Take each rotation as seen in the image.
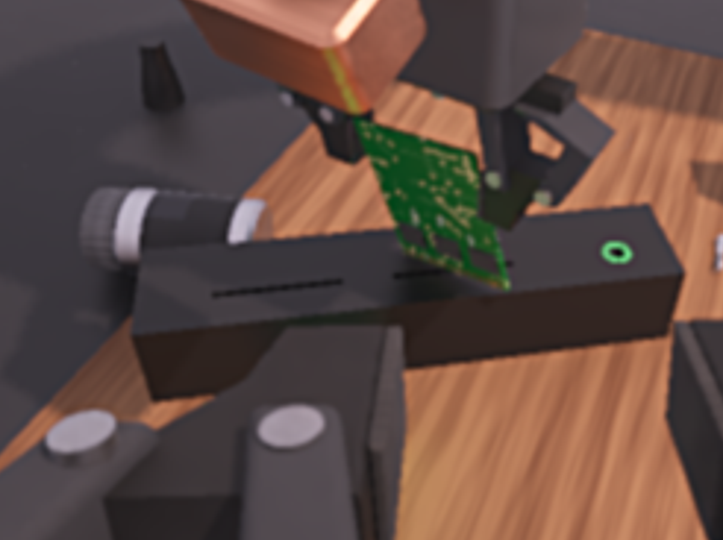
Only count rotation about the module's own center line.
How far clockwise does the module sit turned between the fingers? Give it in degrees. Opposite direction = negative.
-1
